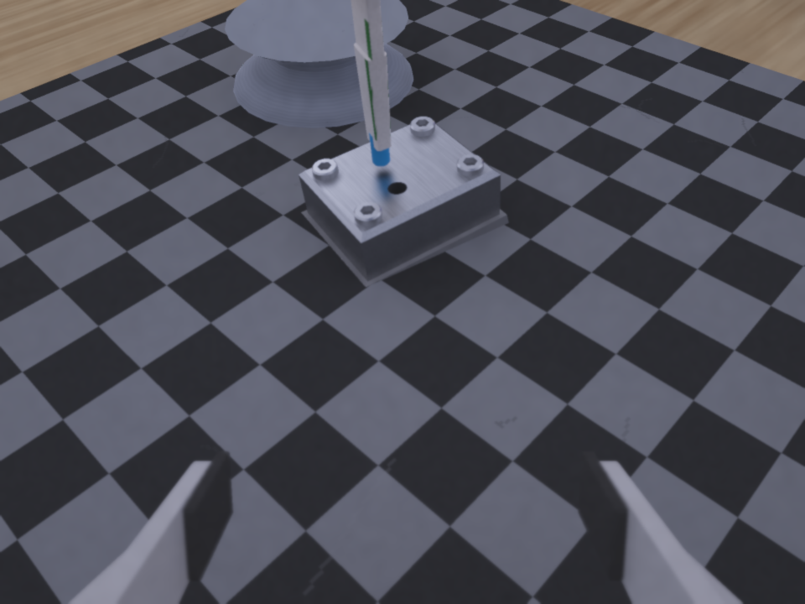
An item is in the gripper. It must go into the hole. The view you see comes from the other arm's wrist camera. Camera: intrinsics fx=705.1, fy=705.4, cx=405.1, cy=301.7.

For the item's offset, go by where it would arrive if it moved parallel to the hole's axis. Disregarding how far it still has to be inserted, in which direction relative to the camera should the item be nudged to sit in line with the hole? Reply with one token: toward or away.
toward
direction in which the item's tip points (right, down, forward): [0.05, 0.61, 0.79]
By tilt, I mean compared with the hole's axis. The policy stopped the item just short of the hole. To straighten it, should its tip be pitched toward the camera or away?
Its tip should be pitched toward the camera.
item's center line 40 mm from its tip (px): x=366, y=15
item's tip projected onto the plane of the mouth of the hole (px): x=382, y=167
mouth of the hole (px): x=397, y=188
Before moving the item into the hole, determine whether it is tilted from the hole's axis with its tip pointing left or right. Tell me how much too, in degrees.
left, 1°
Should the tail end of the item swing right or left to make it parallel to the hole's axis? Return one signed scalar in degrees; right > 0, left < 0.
-1
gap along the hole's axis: 2.1 mm
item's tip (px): x=381, y=160
